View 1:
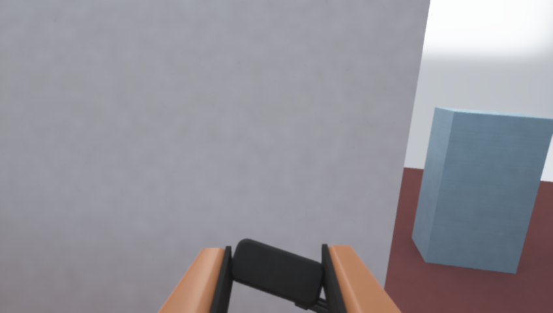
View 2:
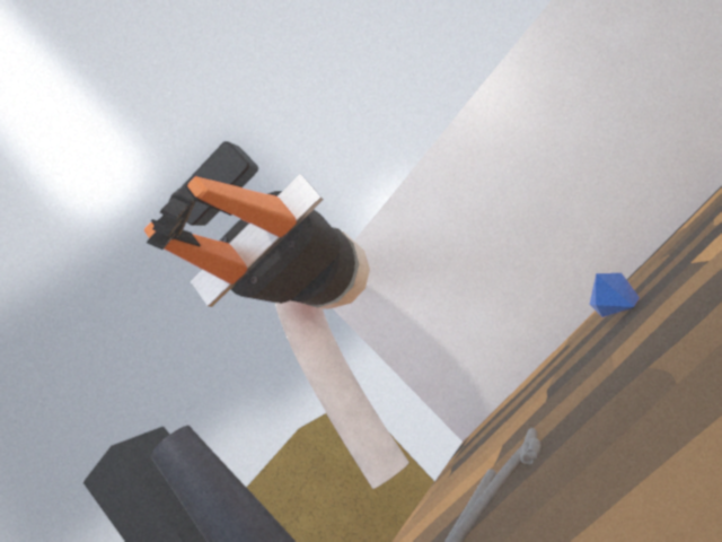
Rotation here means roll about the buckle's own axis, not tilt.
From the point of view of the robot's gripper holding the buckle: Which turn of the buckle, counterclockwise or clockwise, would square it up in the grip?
counterclockwise

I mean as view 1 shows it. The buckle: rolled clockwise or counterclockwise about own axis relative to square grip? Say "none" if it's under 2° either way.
clockwise

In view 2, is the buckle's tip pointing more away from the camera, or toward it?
toward
